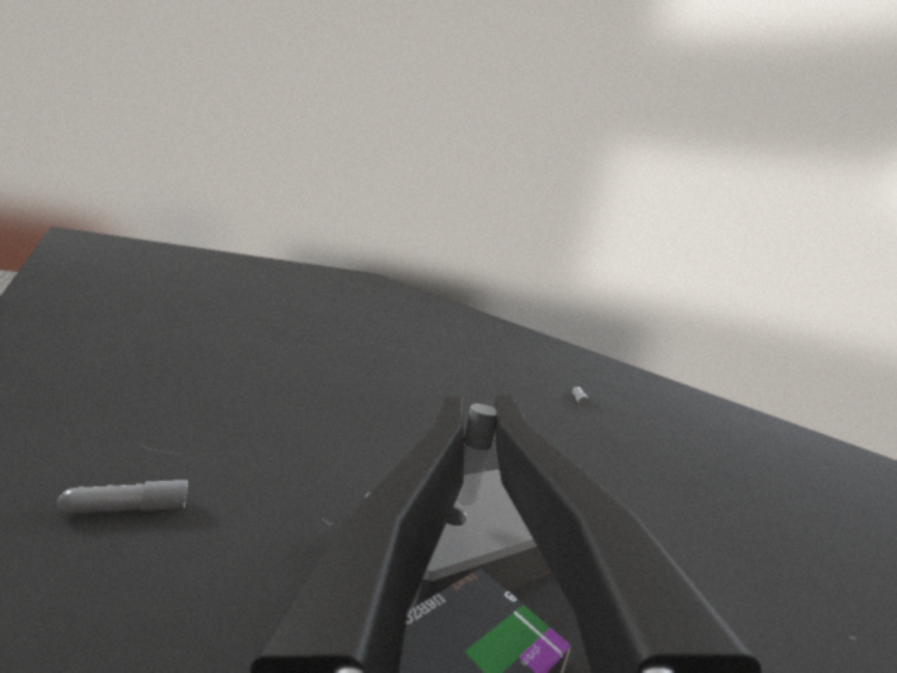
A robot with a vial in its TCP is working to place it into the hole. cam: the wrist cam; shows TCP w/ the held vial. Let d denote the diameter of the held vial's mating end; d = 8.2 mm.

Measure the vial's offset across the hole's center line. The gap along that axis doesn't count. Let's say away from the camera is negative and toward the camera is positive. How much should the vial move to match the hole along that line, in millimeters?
-1.6 mm
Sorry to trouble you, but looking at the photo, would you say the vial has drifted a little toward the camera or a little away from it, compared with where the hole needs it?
toward
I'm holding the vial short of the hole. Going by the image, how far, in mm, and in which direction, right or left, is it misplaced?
3.3 mm, right
